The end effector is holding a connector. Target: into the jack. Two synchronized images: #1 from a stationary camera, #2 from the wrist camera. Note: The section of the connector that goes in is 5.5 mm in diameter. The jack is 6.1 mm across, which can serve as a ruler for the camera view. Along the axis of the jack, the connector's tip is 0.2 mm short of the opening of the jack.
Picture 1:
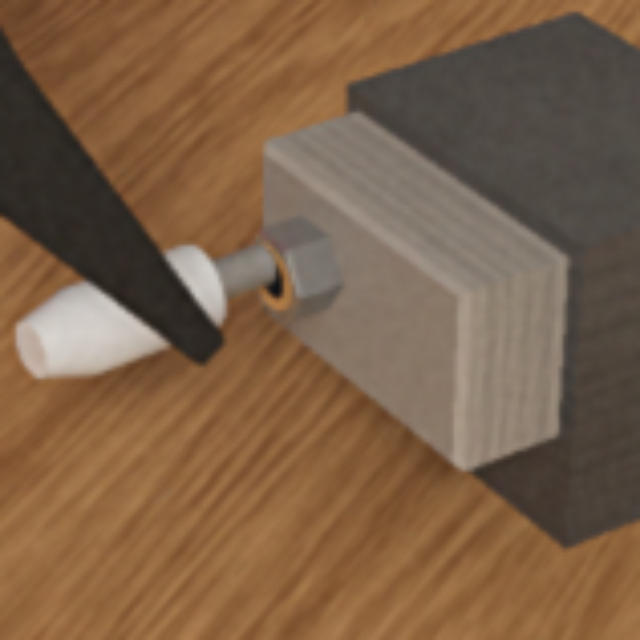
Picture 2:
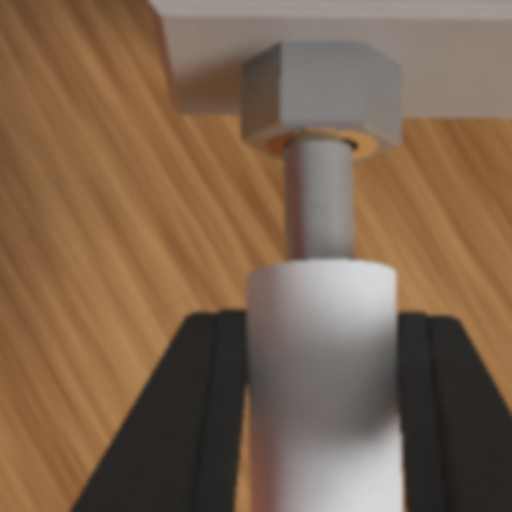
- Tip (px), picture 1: [269, 261]
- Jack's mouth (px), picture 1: [271, 277]
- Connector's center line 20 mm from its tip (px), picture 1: [141, 309]
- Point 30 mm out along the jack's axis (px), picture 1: [75, 344]
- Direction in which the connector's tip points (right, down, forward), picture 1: [0.86, -0.30, 0.41]
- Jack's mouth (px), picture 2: [321, 145]
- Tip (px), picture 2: [317, 140]
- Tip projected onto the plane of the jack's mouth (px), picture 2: [317, 137]
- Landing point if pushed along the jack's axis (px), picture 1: [270, 261]

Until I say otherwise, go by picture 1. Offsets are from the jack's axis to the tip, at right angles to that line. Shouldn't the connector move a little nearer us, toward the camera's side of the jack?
No

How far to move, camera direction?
1 mm away from the camera.

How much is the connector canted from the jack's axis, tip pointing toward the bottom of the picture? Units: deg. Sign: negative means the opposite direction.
-1

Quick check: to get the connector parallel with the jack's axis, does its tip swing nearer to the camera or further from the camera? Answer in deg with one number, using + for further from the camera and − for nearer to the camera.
-1

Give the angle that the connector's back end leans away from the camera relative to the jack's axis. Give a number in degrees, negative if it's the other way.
-1

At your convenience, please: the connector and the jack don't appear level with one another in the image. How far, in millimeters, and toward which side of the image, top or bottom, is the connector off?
Toward the top, 2 mm

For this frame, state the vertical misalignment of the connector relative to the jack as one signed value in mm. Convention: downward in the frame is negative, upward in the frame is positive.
+2 mm

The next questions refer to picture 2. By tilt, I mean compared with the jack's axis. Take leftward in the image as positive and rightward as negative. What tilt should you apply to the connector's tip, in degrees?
-2°
